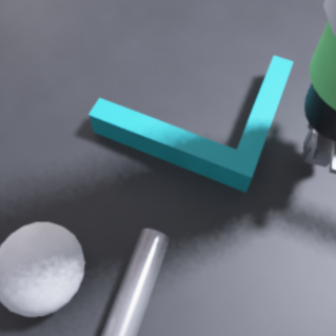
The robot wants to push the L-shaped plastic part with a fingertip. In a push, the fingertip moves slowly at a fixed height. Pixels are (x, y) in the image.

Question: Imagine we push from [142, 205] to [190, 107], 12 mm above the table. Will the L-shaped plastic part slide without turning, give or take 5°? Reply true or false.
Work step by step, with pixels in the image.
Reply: In the image, it goes mostly up.
The center of mass is at [212, 129].
The push's line passes left of the center of mass.
Pushing up, left of the center of mass, turns it clockwise.
Answer: false
